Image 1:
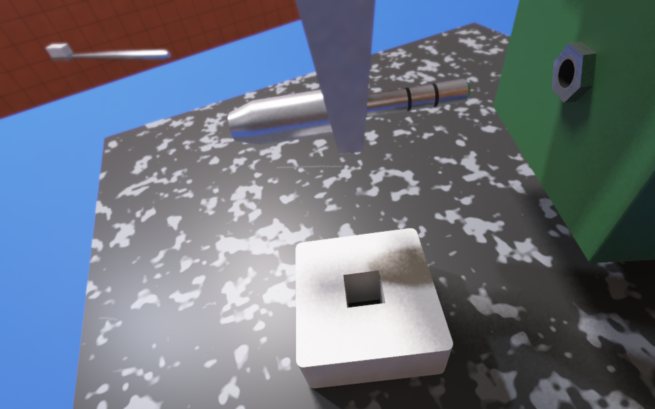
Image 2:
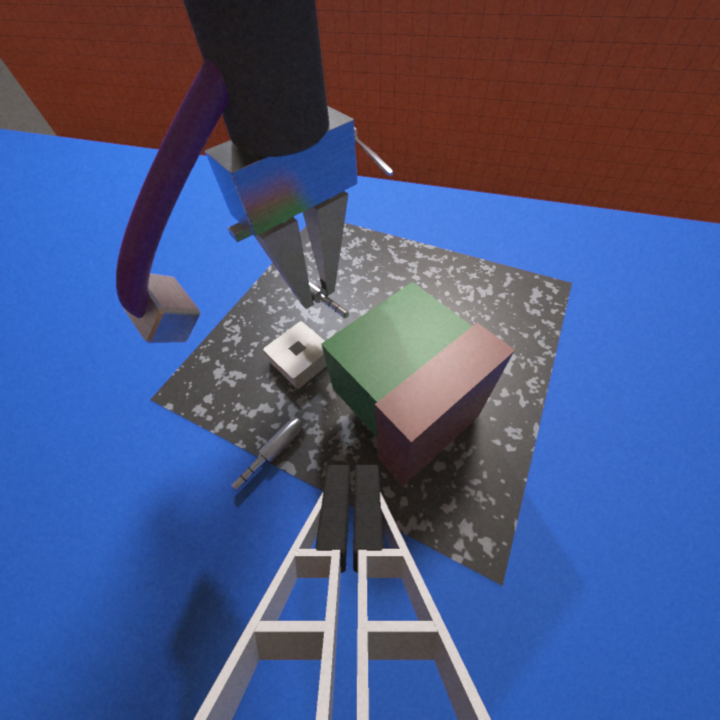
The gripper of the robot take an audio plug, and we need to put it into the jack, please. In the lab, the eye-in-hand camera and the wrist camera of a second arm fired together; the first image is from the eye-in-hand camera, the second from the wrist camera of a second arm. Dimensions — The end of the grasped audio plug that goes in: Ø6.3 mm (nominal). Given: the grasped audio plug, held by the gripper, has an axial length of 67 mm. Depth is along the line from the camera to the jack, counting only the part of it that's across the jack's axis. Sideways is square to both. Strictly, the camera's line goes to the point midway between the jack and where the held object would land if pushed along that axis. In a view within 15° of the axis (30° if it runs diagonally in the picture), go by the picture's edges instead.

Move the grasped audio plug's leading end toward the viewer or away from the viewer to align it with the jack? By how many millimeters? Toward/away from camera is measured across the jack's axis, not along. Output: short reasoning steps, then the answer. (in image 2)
Image 2: tip at (347, 315), jack at (362, 333)
Image 1: tip at (467, 90), jack at (566, 73)
Let g be the gap along the axis, d the offset away from image 2's camera, and s the offset downward in image 2
s ≈ -2.2 mm
In image 2 it looks 17.5 mm out along the axis: 0.87 g - 0.49 d = 17.5
In image 1 it looks 22.9 mm out along the axis: 0.88 g + 0.38 d - 0.29 s = 22.9
Solving: g = 23.0 mm, d = 5.2 mm
Answer: toward, 5.2 mm
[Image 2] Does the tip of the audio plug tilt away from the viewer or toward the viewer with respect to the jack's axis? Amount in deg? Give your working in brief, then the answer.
Tip at (347, 315)
30 mm back along its center line: (320, 296)
If it were straight, that would be at (323, 294)
The difference has a component of 1.1 px toward the viewer
At about 0.8 px/mm, that's 1.1 / 0.8 = 1.4 mm
Its back end leans asin(1.4 / 30) = 3° that way, so its tip points away from the viewer
Answer: away, 3°
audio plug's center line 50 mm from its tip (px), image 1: (292, 117)
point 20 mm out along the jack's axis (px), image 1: (485, 82)
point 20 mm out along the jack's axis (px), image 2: (344, 317)
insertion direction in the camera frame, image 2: [0.64, 0.62, -0.46]
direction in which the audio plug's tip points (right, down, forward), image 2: [0.72, 0.56, -0.42]
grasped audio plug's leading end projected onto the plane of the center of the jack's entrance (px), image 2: (366, 333)
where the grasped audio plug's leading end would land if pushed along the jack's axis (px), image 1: (553, 80)
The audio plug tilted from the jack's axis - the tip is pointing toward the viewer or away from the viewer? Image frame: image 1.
away
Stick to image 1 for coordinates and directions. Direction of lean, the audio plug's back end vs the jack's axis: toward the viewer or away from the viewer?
toward
